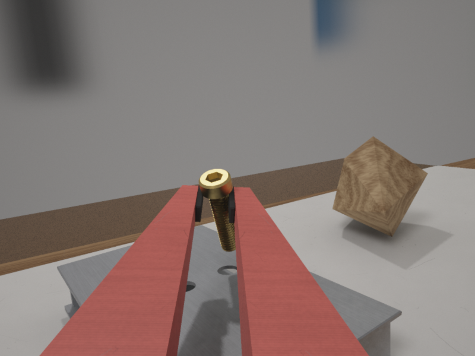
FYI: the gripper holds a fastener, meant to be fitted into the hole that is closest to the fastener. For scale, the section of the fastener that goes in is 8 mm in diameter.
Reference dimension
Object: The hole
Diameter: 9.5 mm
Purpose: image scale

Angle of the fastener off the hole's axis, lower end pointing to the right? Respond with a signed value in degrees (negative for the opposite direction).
6

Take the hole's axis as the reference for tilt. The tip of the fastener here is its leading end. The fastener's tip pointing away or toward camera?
away

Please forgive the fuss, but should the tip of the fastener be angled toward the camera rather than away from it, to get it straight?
Yes

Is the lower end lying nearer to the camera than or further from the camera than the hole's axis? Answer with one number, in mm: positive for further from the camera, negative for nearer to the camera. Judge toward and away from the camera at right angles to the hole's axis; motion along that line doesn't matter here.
-2

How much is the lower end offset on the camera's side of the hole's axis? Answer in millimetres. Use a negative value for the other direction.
2

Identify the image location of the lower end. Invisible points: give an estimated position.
(230, 245)

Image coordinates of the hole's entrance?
(227, 270)

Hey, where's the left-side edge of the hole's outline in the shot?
(217, 271)

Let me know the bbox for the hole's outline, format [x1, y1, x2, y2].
[217, 265, 238, 274]

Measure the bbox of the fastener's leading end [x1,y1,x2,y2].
[221, 239, 238, 252]

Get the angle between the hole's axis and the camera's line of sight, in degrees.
65°

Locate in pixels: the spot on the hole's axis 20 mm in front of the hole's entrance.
(224, 227)

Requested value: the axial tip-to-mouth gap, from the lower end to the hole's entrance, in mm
12 mm

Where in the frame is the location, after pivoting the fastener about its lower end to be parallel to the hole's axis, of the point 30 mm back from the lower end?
(224, 178)

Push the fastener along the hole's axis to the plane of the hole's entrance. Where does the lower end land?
(232, 271)
